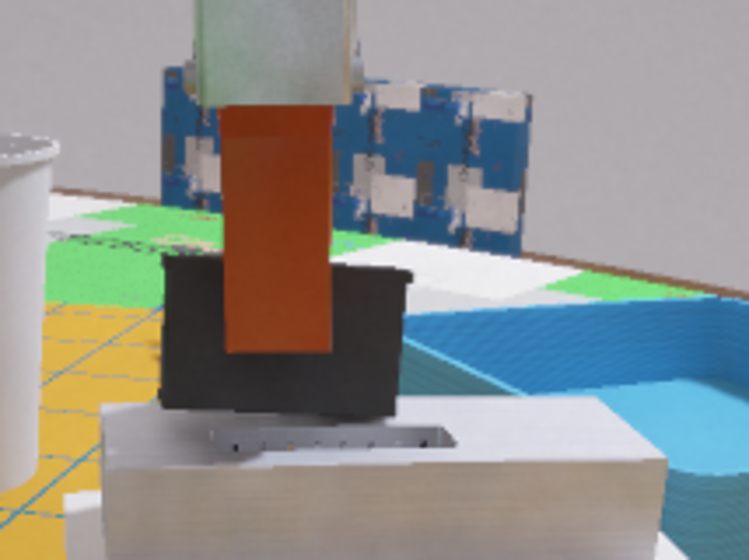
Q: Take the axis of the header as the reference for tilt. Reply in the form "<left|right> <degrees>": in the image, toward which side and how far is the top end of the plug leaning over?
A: right 2

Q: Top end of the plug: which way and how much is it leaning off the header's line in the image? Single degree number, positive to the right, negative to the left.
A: 2°

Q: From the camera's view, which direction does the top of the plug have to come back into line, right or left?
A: Left

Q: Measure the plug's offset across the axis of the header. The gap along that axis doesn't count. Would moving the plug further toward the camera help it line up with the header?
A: Yes

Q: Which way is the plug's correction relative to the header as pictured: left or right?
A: Right

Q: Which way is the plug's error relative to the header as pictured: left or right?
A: Left

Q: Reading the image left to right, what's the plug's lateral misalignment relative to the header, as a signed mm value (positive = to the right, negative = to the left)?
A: -9.1 mm

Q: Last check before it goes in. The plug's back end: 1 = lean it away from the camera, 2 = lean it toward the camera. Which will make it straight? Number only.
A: 2

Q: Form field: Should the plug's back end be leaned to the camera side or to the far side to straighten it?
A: The back end should be leaned 9° to the camera side.

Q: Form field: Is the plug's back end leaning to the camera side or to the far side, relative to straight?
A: The back end leans 9° to the far side.
